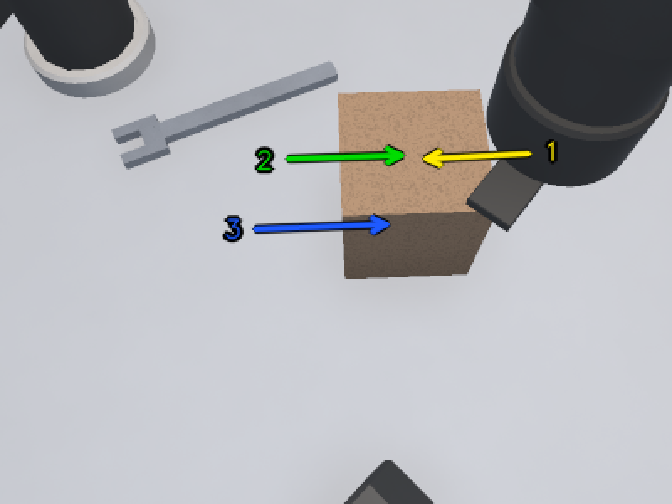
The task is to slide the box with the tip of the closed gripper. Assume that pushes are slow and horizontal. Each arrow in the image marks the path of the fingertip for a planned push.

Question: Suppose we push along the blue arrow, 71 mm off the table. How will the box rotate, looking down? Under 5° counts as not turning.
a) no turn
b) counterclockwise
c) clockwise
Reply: b

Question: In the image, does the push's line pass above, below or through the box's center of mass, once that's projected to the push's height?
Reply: Below it

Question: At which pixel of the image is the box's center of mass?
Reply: [407, 191]

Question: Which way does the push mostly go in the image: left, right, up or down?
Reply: right
